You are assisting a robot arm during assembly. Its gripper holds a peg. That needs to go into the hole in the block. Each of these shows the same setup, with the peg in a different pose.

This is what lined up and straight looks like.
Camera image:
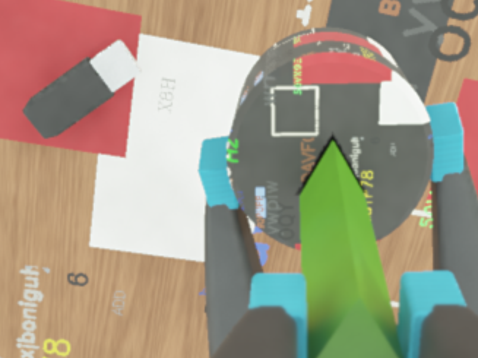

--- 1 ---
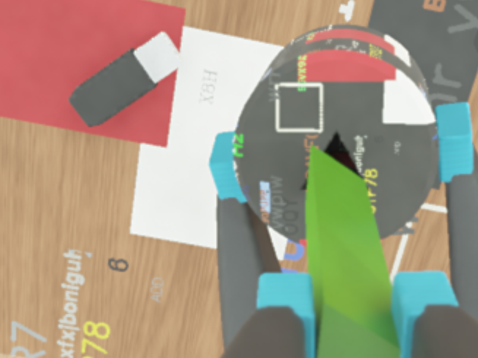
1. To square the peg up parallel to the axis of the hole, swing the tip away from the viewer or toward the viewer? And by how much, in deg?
1° toward

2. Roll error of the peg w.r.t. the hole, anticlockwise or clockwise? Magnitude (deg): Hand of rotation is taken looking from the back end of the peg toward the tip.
25° anticlockwise

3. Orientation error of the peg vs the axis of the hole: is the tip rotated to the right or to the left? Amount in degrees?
6° left

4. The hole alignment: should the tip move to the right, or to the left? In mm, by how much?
2.0 mm right

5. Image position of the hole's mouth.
(335, 171)

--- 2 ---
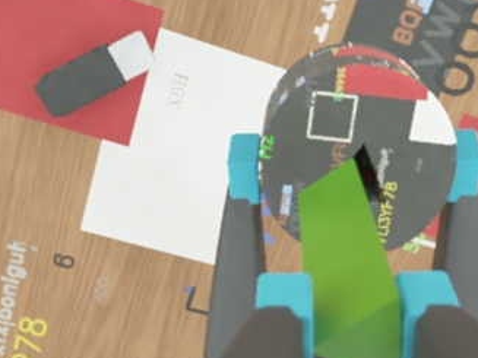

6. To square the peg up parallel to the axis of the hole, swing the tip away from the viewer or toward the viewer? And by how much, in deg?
1° toward

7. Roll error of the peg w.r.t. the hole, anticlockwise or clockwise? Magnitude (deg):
19° clockwise

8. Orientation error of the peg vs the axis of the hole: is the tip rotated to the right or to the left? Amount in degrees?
1° left

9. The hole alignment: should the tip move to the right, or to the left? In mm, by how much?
6.5 mm right

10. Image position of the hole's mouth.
(357, 181)

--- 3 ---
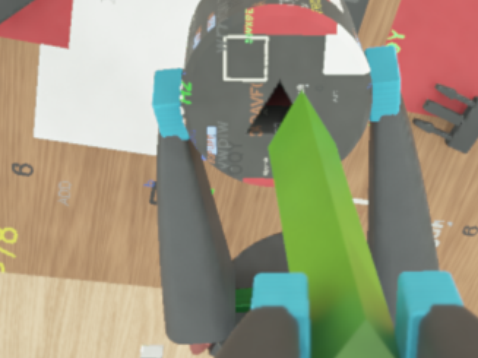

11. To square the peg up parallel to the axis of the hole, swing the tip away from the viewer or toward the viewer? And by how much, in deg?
0°

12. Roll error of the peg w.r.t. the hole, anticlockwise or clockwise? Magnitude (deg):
3° anticlockwise

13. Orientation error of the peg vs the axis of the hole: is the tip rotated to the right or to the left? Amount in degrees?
3° left

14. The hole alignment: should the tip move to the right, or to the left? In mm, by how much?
5.9 mm left

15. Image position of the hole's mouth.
(278, 117)

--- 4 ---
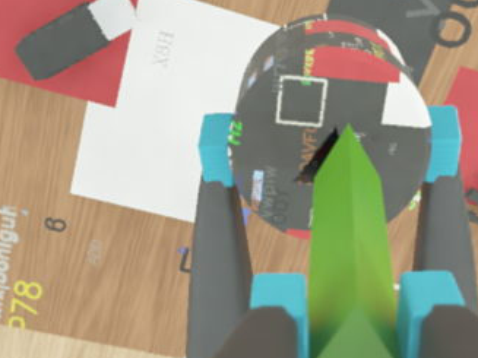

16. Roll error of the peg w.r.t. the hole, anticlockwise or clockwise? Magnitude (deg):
6° anticlockwise

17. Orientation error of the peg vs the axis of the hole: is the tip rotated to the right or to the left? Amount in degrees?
2° right

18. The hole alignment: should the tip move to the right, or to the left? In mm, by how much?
4.8 mm left

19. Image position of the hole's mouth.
(330, 166)

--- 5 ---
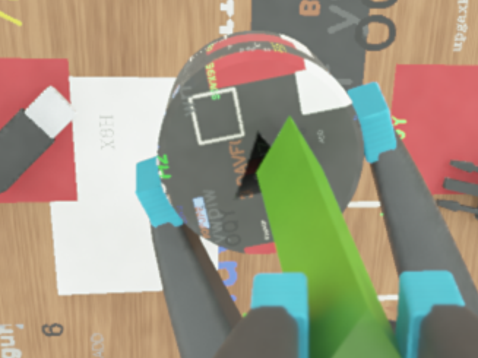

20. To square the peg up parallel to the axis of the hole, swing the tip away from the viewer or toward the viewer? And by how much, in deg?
8° away

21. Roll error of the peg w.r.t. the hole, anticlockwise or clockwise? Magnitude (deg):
9° clockwise

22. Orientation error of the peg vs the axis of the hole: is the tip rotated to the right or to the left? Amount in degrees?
1° left

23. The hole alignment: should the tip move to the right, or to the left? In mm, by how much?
7.4 mm left

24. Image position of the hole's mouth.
(266, 172)

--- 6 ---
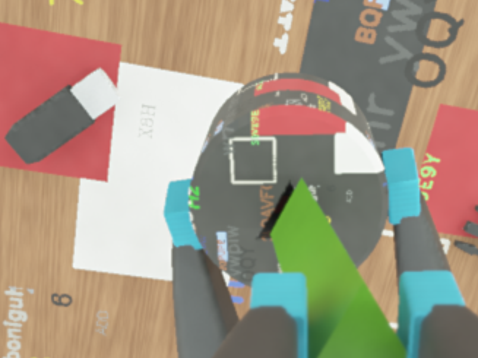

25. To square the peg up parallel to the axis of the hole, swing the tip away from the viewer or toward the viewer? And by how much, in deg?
8° toward

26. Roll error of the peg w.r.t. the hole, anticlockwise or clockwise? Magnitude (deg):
0°

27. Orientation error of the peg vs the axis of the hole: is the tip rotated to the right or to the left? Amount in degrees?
6° left

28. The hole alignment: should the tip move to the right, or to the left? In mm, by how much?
3.2 mm left

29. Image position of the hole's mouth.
(290, 220)

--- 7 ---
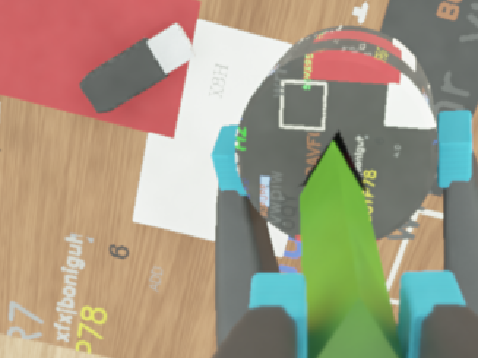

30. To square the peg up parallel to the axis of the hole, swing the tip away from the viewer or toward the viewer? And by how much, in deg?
2° toward

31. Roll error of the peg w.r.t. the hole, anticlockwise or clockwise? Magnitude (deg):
3° anticlockwise

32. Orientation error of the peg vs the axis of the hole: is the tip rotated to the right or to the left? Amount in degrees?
7° left

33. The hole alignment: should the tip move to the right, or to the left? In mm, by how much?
0.3 mm right

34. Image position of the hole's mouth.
(335, 170)
